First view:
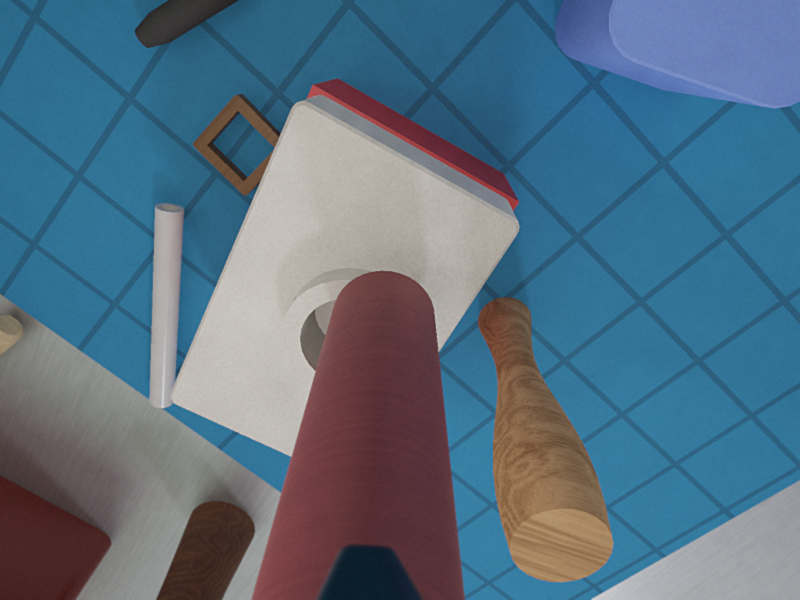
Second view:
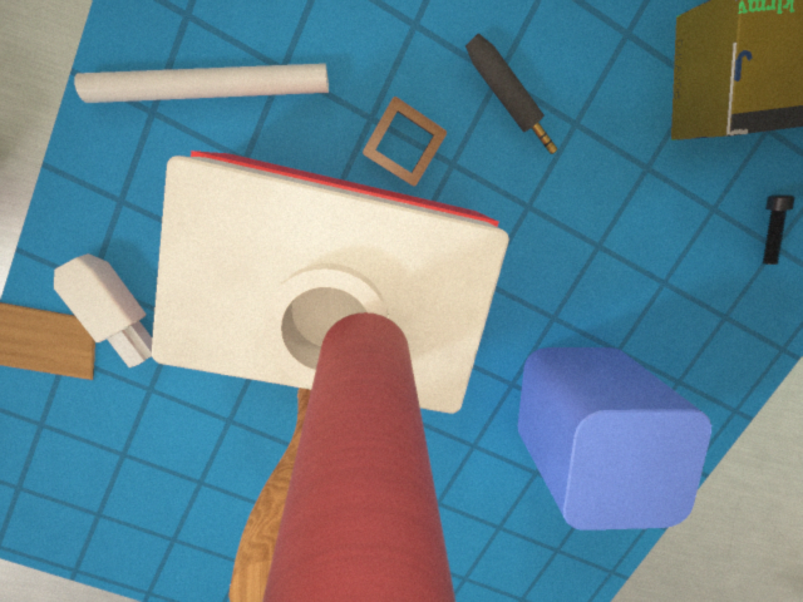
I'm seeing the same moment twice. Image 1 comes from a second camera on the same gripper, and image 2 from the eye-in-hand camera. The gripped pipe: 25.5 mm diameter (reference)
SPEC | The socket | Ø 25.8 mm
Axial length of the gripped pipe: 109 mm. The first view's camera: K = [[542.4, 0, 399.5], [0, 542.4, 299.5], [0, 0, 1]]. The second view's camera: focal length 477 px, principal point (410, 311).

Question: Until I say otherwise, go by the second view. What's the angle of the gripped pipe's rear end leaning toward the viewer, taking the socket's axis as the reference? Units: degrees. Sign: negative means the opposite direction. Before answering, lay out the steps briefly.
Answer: If it were straight, the gripped pipe would be seen about 22° from end-on
It's seen about 25° from end-on
Its rear end leans 25 - 22 = 3° away from the viewer, so its tip points toward the viewer
=> -3

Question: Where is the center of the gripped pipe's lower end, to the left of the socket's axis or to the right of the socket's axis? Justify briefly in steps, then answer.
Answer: Tip at (365, 353), socket at (326, 330)
Gap along the axis ≈ 2.0 mm
Pushed straight in, it lands at (365, 351)
Its miss has a component of 41.5 px to the right
Scale that way ≈ 3.46 px/mm
Offset = 41.5 / 3.46 = 12.0 mm
=> right

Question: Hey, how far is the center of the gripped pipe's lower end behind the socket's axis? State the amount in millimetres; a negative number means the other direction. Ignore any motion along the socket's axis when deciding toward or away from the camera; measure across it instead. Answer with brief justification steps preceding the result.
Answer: The second view: tip at (365, 353), socket at (326, 330)
The first view: tip at (383, 318), socket at (348, 343)
Let g be the gap along the axis, d the offset away from the second view's camera, and s the offset to the right in the second view
s ≈ 12.0 mm
In the second view it looks 3.6 mm out along the axis: 0.34 g + 0.93 d - 0.12 s = 3.6
In the first view it looks -8.6 mm out along the axis: 0.51 g + 0.14 d - 0.85 s = -8.6
Solving: g = 1.8 mm, d = 4.7 mm
=> 4.7

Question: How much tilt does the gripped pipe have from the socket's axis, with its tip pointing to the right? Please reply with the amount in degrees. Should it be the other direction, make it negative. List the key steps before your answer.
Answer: Tip at (365, 353)
50 mm back along its center line: (363, 465)
If it were straight, that would be at (360, 453)
The difference has a component of 4.5 px to the right
At about 5.24 px/mm, that's 4.5 / 5.24 = 0.9 mm
Its rear end leans asin(0.9 / 50) = 1° that way, so its tip points to the left
=> -1
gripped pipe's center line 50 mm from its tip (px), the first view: (372, 454)
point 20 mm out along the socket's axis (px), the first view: (335, 386)
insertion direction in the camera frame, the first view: [0.06, -0.41, 0.91]
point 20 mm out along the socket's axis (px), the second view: (319, 357)
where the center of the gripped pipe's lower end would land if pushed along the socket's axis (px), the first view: (384, 314)

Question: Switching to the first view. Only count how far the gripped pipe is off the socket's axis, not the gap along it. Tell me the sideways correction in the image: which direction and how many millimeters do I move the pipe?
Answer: Left, 7.0 mm
